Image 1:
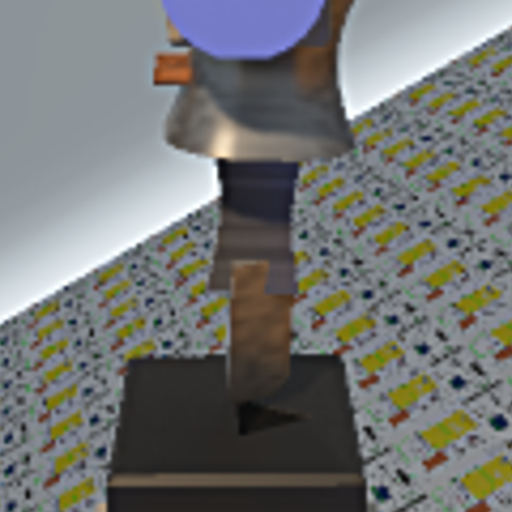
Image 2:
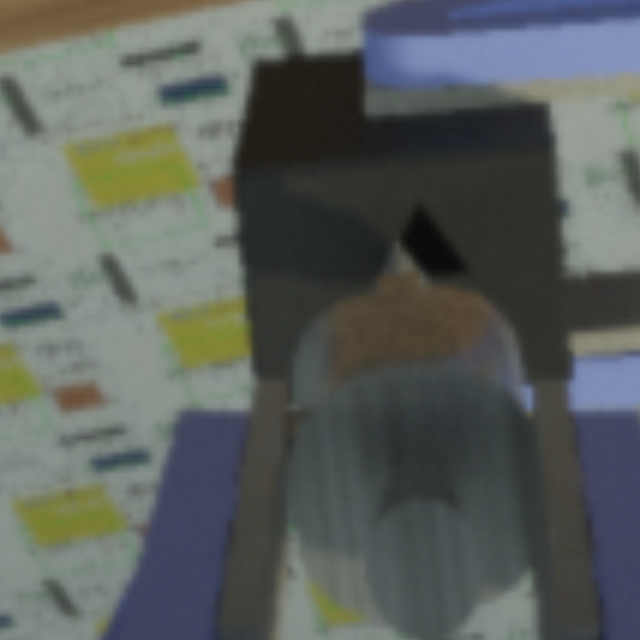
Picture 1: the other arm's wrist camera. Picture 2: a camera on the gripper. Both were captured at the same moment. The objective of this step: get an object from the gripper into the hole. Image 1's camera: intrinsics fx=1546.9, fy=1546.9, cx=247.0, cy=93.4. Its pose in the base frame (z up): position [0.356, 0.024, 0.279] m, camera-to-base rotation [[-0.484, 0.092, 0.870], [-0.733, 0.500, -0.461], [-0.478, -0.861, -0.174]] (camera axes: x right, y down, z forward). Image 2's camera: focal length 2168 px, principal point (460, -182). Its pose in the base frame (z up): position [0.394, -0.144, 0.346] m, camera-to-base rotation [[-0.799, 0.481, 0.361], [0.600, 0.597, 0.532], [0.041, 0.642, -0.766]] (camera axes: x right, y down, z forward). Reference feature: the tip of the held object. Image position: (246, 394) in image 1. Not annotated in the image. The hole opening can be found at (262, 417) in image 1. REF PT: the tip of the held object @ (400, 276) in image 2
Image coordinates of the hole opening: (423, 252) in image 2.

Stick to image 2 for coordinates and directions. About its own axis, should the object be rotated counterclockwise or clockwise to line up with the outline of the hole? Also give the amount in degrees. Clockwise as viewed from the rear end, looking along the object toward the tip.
2 degrees clockwise

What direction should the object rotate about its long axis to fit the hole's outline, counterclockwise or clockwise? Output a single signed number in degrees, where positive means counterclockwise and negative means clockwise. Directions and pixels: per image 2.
-2

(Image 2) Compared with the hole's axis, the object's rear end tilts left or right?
right

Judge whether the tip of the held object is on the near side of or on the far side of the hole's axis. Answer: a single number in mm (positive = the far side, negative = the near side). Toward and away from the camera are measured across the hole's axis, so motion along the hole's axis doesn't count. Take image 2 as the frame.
1.5

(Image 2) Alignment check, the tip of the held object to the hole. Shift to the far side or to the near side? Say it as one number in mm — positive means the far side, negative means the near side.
-1.5

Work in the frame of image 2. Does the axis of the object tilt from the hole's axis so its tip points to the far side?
yes

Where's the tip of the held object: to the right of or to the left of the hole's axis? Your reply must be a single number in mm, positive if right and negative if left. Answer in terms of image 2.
-1.9

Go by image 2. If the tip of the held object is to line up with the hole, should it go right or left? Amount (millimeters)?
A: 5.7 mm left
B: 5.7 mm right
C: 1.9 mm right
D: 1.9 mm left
C
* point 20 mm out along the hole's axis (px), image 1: (261, 204)
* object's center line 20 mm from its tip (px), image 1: (256, 186)
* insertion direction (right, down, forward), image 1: [0.00, 0.98, 0.22]
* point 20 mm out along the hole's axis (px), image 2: (425, 358)
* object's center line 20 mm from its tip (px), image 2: (408, 373)
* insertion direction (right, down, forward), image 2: [-0.03, -0.20, 0.98]
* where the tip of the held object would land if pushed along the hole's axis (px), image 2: (400, 270)
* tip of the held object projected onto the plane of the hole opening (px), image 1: (246, 407)

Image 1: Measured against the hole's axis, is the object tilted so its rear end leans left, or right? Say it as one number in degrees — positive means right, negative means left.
3

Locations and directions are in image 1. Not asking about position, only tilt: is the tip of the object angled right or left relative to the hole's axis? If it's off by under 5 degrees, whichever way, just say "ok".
ok
